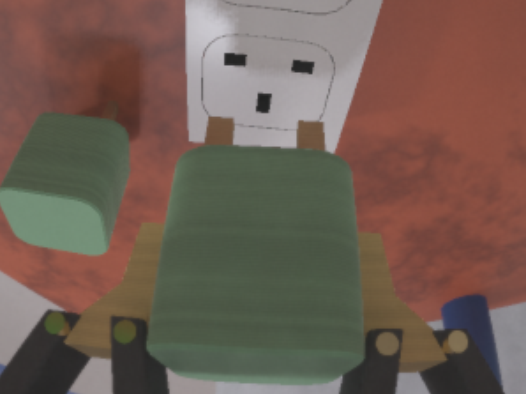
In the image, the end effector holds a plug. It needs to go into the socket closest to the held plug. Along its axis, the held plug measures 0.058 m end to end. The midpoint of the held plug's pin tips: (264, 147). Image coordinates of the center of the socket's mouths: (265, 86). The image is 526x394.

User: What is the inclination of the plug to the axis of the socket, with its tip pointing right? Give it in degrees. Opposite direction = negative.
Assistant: 0
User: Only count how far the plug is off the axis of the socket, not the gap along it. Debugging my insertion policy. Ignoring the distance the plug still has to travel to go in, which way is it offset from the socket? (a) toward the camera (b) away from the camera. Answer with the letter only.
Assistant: a
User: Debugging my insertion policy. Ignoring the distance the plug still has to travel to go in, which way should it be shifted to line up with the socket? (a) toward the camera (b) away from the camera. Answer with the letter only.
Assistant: b
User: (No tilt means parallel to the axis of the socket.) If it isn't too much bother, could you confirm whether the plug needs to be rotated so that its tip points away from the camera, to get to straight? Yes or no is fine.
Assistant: Yes
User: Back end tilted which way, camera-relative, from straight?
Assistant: Away from the camera.
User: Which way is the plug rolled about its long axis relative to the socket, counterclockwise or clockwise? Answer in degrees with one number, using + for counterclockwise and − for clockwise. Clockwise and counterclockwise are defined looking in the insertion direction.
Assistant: 4
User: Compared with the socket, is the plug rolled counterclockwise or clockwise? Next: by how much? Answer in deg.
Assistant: Counterclockwise, 4°
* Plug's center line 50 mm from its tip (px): (256, 334)
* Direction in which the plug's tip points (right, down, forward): [0.04, -0.88, 0.48]
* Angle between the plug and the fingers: 0°
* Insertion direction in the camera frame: [0.04, -0.83, 0.56]
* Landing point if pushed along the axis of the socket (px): (267, 74)
